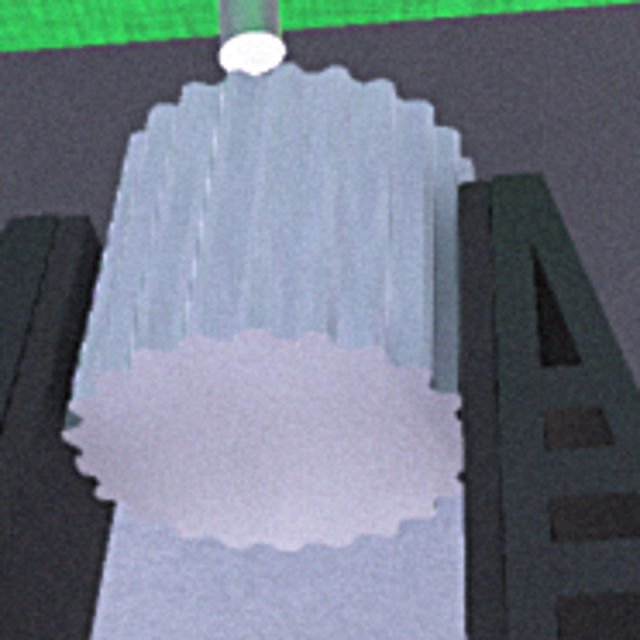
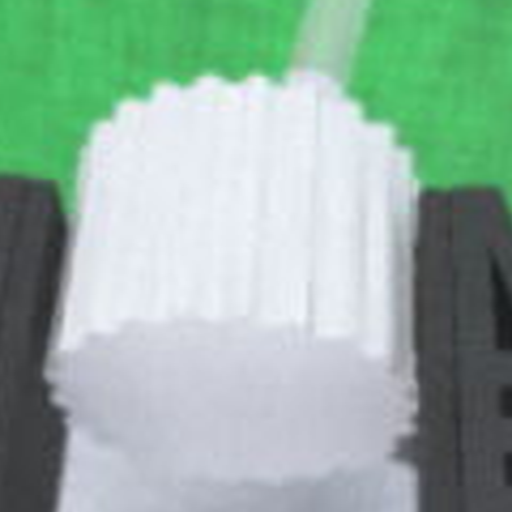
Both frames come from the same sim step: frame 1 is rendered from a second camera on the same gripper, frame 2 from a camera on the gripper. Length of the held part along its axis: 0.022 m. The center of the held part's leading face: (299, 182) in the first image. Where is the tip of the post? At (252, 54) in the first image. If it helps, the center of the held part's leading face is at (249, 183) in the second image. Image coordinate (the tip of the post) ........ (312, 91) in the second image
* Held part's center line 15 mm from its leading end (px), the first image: (282, 353)
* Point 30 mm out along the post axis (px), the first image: (284, 385)
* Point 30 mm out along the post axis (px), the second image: (234, 344)
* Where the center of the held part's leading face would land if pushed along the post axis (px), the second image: (283, 82)
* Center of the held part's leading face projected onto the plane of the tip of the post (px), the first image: (284, 52)
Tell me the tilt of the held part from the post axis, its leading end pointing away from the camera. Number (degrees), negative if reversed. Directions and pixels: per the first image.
4.9
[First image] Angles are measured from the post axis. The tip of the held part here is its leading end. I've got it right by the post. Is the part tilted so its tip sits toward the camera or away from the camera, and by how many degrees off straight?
Tip away from the camera, 4.9°
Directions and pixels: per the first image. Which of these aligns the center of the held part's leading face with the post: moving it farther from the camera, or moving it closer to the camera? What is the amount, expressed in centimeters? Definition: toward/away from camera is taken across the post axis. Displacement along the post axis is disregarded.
0.04 cm closer
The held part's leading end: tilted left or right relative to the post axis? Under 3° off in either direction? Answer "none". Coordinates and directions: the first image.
Right
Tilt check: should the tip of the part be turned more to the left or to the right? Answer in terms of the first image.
left
